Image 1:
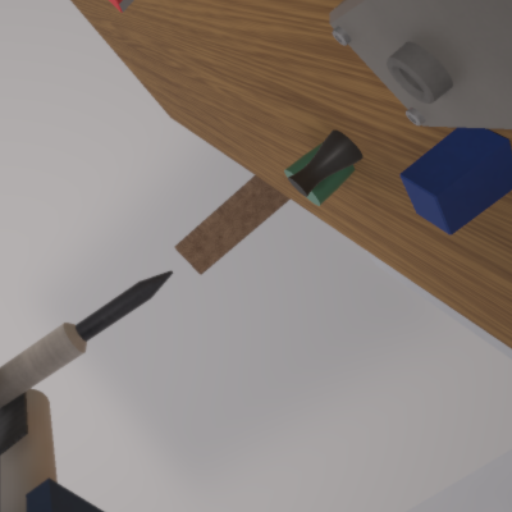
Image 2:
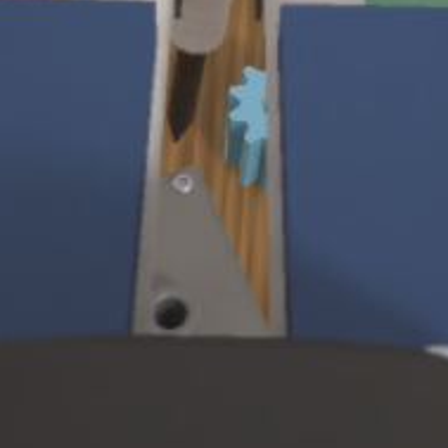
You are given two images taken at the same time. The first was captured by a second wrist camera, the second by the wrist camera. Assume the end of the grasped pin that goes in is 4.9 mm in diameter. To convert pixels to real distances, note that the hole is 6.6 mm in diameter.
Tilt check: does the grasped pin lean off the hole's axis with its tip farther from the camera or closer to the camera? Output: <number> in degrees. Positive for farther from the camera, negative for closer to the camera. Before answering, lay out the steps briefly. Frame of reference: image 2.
If it were straight, the grasped pin would be seen about 36° from end-on
It's seen about 37° from end-on
Its back end leans 37 - 36 = 1° farther from the camera, so its tip points closer to the camera
Answer: -1
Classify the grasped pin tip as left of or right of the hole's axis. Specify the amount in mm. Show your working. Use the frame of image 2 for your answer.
Tip at [175, 141], hole at [170, 311]
Gap along the axis ≈ 54.7 mm
Pushed straight in, it lands at [176, 309]
Its miss has a component of 5.9 px right
Scale that way ≈ 4.97 px/mm
Offset = 5.9 / 4.97 = 1.2 mm
Answer: Right, 1.2 mm
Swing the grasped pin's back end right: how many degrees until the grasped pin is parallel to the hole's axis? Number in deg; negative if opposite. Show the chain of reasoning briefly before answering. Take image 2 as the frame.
Tip at [175, 141]
30 mm back along its center line: [197, 22]
If it were straight, that would be at [174, 22]
The difference has a component of 23.0 px right
At about 6.38 px/mm, that's 23.0 / 6.38 = 3.6 mm
Its back end leans asin(3.6 / 30) = 7° that way, so its tip points left
Answer: -7
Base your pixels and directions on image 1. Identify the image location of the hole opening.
[408, 82]
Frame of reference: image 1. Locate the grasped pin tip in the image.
[172, 271]
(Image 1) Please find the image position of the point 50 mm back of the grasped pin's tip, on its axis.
[7, 382]
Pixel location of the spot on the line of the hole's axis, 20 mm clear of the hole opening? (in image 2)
[169, 255]
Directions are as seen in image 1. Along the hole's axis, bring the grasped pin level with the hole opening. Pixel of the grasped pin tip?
[403, 77]
